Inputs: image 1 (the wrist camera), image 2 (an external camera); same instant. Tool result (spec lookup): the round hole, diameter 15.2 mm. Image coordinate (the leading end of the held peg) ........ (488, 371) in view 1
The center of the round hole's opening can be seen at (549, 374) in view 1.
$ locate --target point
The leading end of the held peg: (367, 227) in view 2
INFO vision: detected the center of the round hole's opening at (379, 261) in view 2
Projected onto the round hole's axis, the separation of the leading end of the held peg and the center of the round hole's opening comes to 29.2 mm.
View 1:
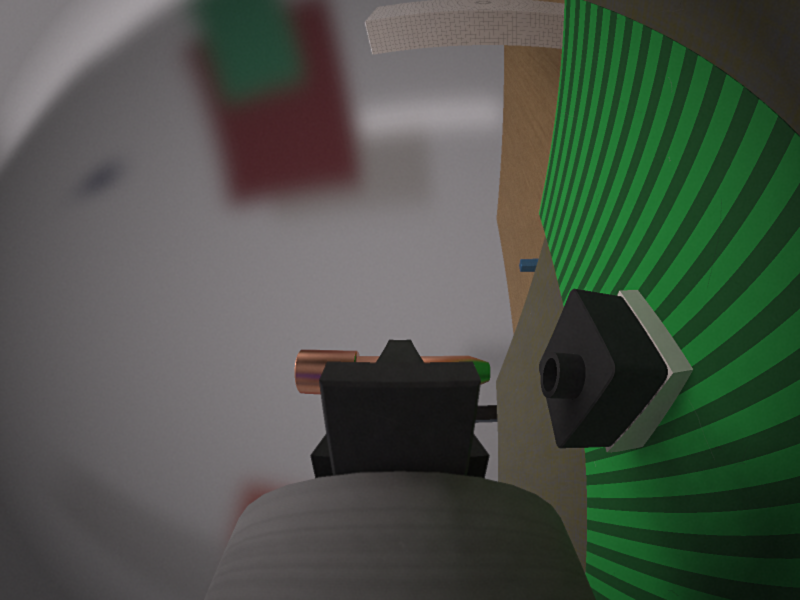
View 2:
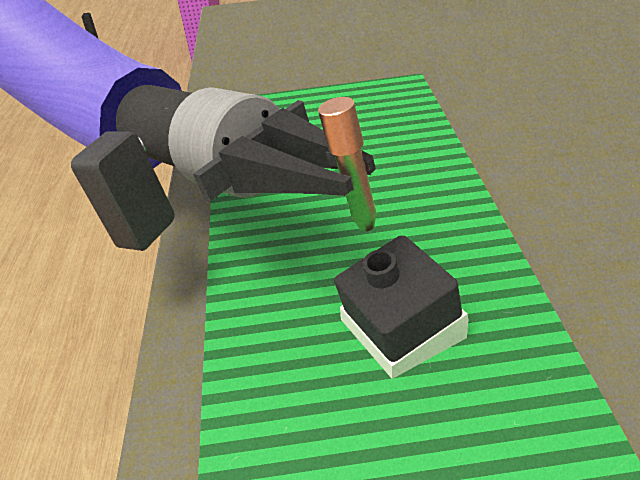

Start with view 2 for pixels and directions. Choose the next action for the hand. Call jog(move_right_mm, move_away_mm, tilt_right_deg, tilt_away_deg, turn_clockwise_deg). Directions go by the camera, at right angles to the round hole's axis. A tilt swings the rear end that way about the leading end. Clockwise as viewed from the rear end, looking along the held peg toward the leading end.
jog(1.2, -1.5, -1, -8, 0)
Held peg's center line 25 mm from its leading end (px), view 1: (428, 373)
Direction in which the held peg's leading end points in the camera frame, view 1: [1.00, 0.00, 0.00]
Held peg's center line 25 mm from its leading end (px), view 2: (358, 191)
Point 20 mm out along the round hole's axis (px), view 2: (372, 239)
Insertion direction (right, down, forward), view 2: [0.25, 0.69, 0.68]
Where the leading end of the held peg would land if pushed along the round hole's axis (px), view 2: (376, 260)
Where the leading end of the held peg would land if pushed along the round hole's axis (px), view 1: (550, 377)

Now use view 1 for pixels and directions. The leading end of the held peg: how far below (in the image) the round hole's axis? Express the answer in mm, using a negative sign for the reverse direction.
+1.0

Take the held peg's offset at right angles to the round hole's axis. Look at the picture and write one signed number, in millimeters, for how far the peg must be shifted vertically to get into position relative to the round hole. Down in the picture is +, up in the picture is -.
-1.0 mm
